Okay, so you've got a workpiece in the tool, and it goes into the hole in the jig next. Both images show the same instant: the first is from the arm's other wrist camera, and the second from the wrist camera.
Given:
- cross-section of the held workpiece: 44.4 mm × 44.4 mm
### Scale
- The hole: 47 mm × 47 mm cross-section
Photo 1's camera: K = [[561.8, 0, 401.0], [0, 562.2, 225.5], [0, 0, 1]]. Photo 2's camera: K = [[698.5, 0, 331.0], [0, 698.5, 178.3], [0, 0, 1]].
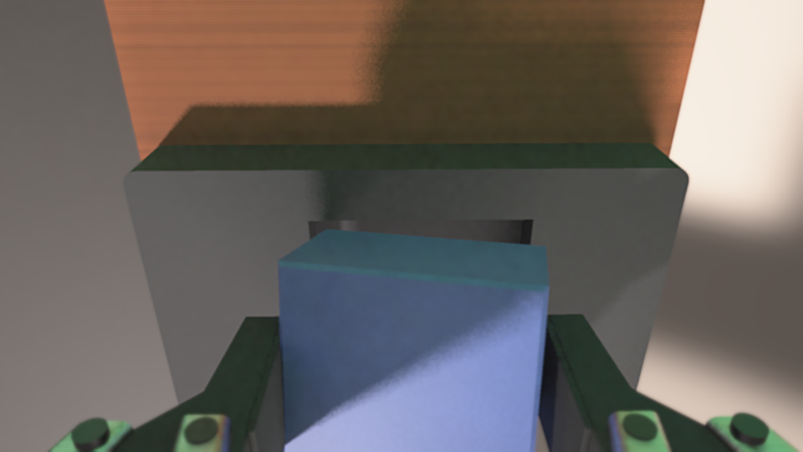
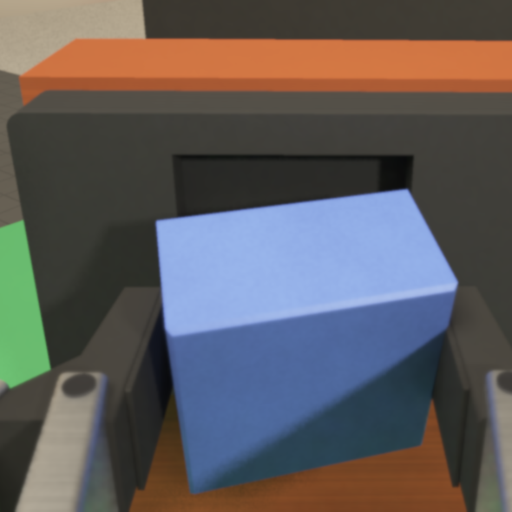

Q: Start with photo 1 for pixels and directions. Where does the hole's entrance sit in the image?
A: [419, 312]
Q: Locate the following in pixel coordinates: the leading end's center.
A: [428, 338]
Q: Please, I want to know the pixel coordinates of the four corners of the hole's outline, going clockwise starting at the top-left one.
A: [308, 220], [533, 219], [513, 389], [323, 390]
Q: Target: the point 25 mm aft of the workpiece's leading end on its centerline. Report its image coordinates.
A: [402, 399]
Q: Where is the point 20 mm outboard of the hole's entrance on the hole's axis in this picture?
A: [423, 373]
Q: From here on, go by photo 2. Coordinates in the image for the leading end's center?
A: [285, 290]
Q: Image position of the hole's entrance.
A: [294, 260]
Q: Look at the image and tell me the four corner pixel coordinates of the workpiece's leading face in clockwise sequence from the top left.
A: [161, 221], [401, 190], [380, 343], [182, 378]
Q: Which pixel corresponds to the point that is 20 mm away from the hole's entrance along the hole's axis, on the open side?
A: [291, 315]
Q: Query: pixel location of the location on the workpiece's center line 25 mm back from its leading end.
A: [314, 398]
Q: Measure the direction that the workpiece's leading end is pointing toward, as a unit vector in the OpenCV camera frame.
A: [-0.25, -0.60, 0.76]
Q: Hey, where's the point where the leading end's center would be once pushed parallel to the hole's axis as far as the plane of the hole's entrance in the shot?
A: [287, 263]
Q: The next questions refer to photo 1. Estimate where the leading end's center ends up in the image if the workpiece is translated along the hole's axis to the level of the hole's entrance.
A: [426, 309]
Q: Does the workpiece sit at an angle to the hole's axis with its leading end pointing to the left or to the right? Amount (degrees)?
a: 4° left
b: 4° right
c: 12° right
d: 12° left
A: c
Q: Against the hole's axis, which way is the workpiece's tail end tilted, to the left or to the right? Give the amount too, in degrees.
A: Left, 12°
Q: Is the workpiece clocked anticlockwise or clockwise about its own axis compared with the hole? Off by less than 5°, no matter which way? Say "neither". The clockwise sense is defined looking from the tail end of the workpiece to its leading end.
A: neither
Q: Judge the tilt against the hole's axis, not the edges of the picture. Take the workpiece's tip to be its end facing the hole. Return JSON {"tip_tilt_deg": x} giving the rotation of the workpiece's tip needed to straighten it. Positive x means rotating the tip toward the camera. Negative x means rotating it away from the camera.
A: {"tip_tilt_deg": 15}
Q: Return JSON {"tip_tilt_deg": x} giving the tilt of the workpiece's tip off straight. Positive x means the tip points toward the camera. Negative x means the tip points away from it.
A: {"tip_tilt_deg": -15}
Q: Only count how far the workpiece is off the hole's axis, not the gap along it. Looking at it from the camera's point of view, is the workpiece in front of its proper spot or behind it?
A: front
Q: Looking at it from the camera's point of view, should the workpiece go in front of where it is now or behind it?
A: behind
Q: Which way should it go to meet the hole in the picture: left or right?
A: Left
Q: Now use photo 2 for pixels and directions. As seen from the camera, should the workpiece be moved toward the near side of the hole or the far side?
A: near
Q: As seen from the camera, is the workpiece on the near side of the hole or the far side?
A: far
